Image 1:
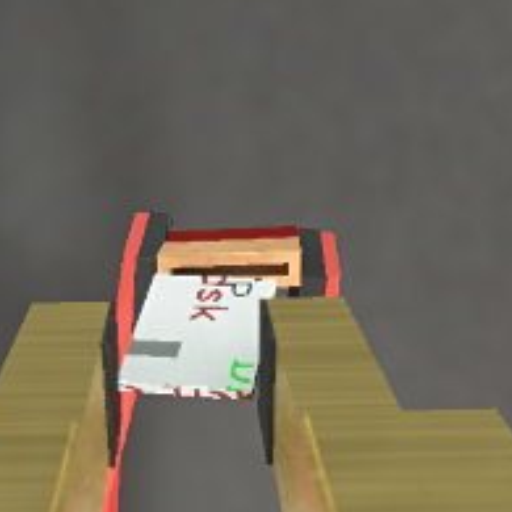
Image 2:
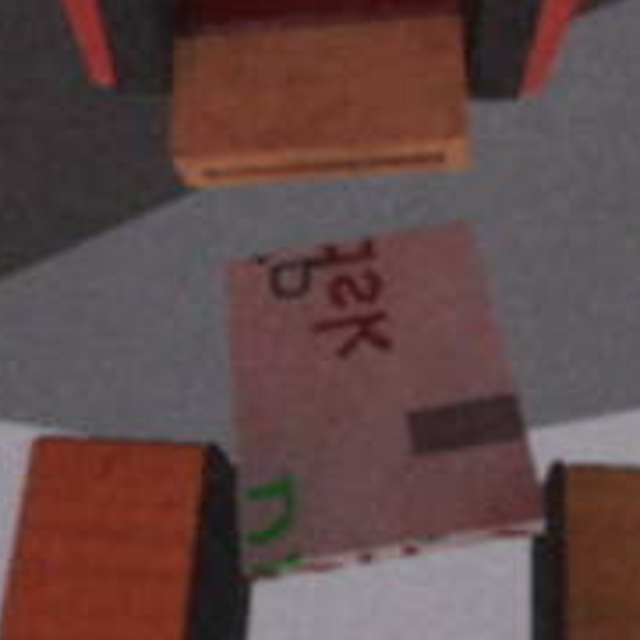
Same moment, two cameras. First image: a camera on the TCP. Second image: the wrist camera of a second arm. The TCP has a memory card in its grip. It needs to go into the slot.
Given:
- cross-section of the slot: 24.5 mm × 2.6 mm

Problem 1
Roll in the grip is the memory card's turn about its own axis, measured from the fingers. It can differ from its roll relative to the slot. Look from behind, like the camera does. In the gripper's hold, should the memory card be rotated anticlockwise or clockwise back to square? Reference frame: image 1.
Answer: It should be rotated clockwise by 4.4 degrees.
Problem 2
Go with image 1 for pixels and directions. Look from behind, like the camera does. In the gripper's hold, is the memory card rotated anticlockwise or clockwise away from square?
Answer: It's rotated anticlockwise by 4.4 degrees.
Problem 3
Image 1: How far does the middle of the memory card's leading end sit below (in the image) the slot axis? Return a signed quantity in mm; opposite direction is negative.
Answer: 0
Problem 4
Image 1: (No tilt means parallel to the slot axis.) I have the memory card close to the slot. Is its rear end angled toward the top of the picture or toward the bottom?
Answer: Bottom
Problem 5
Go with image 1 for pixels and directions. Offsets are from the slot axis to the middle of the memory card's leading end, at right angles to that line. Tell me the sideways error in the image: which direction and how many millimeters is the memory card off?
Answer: Left, 2 mm
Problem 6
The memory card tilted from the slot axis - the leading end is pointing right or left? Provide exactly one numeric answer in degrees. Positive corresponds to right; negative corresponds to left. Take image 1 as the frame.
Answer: 6.7
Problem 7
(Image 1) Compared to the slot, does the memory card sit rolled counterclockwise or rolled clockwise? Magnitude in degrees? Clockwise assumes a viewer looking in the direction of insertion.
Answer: Clockwise, 1.4 deg
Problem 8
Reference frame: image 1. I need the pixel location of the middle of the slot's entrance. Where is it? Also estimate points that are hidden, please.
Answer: (228,271)
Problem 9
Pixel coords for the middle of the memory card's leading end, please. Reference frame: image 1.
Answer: (215,280)
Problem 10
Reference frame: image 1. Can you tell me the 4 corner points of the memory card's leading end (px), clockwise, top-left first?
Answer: (155,273), (275,278), (276,287), (156,282)
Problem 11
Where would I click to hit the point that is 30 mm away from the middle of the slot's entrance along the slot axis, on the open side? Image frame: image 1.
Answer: (221,309)
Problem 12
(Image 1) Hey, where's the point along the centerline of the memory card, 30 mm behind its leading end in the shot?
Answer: (185,383)
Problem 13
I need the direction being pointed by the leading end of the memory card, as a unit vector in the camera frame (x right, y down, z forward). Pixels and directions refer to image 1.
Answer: [0.19, -0.70, 0.69]
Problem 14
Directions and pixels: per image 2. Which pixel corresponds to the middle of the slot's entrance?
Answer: (323,166)
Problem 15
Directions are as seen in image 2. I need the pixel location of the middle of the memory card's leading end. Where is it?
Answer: (348,246)
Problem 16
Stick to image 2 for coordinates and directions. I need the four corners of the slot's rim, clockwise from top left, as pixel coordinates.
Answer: (201,170), (444,152), (445,162), (207,179)
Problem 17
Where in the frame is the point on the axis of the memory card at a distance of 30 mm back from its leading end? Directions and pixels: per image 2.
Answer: (393,529)
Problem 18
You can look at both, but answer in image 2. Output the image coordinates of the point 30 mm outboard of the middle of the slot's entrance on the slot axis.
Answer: (330,473)
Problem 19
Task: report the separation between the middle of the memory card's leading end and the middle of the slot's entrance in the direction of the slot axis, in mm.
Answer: 9 mm
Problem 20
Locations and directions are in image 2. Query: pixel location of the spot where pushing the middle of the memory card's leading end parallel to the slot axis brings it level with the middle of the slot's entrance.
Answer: (346,165)
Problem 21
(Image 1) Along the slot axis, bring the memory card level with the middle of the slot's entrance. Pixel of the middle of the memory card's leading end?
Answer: (217,271)
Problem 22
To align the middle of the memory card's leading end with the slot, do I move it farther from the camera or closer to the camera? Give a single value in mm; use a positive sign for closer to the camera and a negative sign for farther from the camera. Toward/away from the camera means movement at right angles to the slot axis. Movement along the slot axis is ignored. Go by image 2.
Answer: 0
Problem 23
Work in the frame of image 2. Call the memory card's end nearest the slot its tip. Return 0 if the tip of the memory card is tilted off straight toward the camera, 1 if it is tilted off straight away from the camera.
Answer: 1
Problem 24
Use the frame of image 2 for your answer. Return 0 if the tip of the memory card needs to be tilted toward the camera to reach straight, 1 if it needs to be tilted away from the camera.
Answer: 0
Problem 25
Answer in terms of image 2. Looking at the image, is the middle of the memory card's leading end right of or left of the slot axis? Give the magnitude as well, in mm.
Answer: Right, 2 mm
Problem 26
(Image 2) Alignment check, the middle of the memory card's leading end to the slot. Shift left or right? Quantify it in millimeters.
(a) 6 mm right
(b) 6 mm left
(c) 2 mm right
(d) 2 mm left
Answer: d
